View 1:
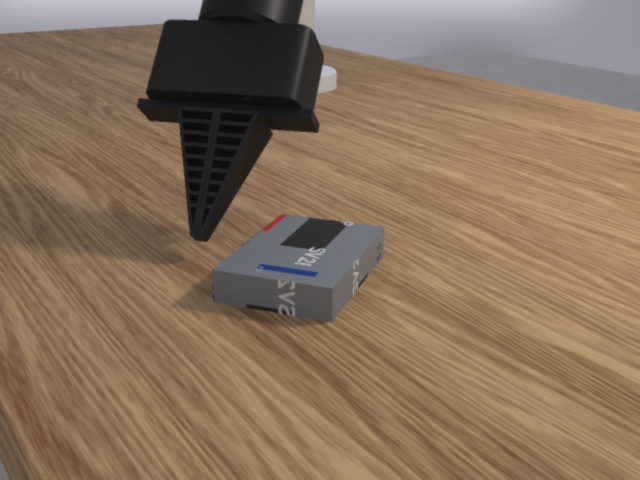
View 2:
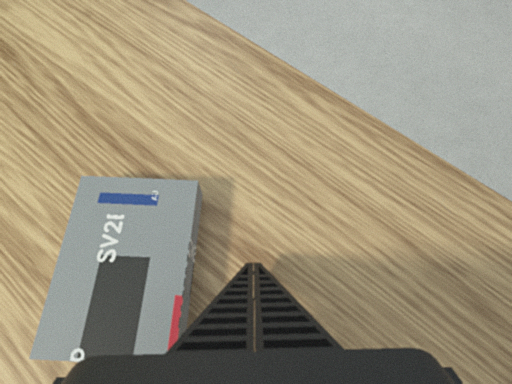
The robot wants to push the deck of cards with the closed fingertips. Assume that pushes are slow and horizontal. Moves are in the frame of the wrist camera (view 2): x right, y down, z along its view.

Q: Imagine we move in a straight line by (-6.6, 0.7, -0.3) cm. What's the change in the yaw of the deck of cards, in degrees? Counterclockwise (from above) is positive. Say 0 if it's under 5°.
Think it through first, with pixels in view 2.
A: The push goes from (253, 271) to (110, 288).
In view 2, it goes mostly left.
The center of mass is at (128, 264).
The push's line passes below the center of mass.
Pushing left, below the center of mass, turns it clockwise.
Answer: -30

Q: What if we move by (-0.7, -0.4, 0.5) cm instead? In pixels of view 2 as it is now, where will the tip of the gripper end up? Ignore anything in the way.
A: (239, 261)

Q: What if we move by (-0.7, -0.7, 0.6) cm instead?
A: (239, 254)

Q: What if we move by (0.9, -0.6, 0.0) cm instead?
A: (271, 259)

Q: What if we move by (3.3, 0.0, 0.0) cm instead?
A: (323, 271)

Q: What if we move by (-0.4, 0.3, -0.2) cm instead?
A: (243, 279)
